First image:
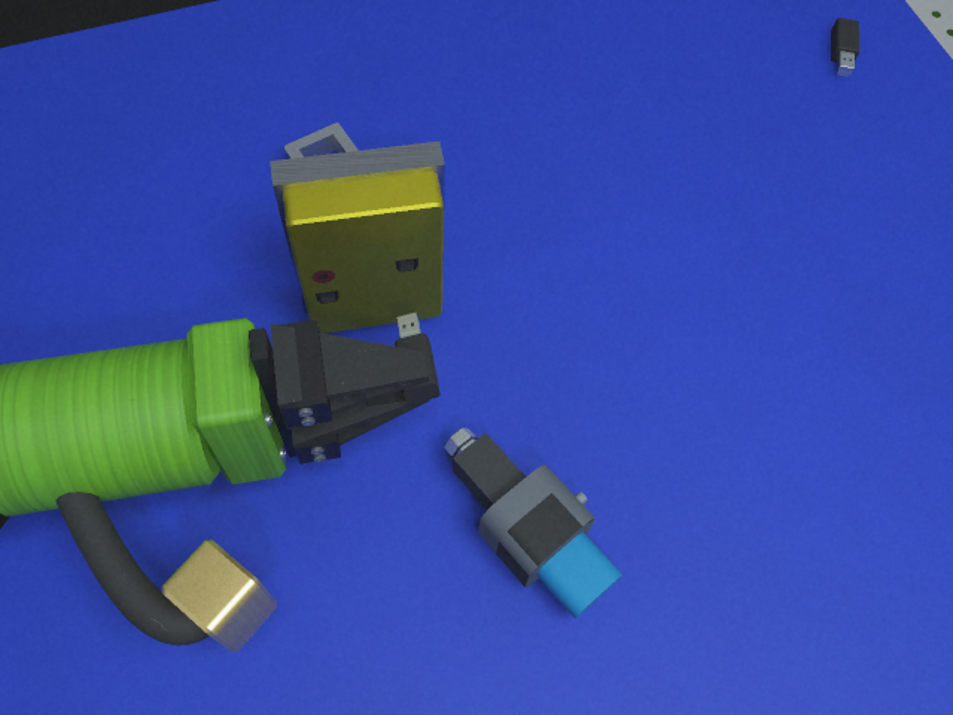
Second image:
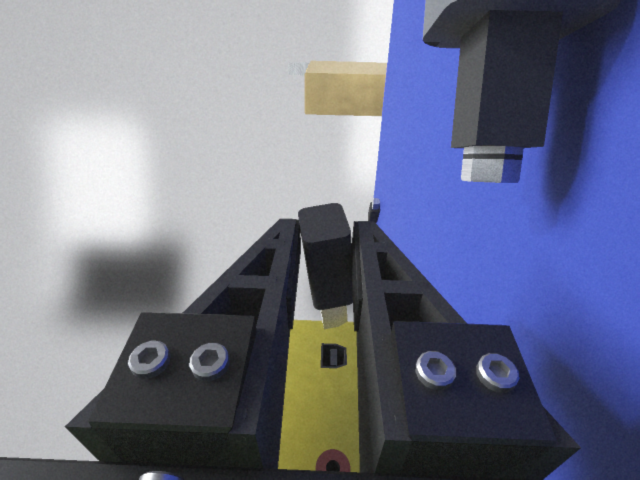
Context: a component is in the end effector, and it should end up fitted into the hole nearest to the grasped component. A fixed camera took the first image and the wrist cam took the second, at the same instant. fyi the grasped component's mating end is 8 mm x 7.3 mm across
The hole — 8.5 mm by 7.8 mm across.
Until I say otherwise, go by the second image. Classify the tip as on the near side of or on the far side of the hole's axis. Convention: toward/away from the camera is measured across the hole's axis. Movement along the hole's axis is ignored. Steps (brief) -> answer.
The second image: tip at (333, 316), hole at (333, 355)
The first image: tip at (408, 319), hole at (407, 265)
Let g be the gap along the axis, d the offset away from the second image's camera, and s the offset to the right in the second image
s ≈ -0.8 mm
In the second image it looks 11.1 mm out along the axis: 0.53 g + 0.85 d = 11.1
In the first image it looks 21.8 mm out along the axis: 0.84 g + 0.06 d + 0.54 s = 21.8
Solving: g = 26.7 mm, d = -3.6 mm
Answer: near side

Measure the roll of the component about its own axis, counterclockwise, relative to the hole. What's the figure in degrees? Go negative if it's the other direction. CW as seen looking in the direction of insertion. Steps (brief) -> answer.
Across its tip, its midline runs from (321, 319) to (345, 314)
Matched to the hole, that would run from (321, 317) to (346, 316)
So it's rolled about 11° counterclockwise
Answer: 11

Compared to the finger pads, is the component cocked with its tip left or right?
right

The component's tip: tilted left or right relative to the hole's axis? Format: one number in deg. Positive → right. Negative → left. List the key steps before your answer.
Tip at (333, 316)
30 mm back along its center line: (325, 241)
If it were straight, that would be at (338, 241)
The difference has a component of 12.8 px left
At about 4.05 px/mm, that's 12.8 / 4.05 = 3.2 mm
Its back end leans asin(3.2 / 30) = 6° that way, so its tip points right
Answer: 6

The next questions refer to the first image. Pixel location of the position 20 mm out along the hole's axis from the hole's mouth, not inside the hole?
(414, 305)

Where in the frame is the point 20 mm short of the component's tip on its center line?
(415, 359)

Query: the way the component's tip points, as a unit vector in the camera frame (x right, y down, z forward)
[-0.19, -0.82, 0.53]

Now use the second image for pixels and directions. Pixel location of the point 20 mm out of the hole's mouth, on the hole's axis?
(336, 321)

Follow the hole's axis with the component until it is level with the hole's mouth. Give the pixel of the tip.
(330, 364)

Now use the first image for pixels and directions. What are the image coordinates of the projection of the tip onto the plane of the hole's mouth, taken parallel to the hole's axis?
(398, 265)
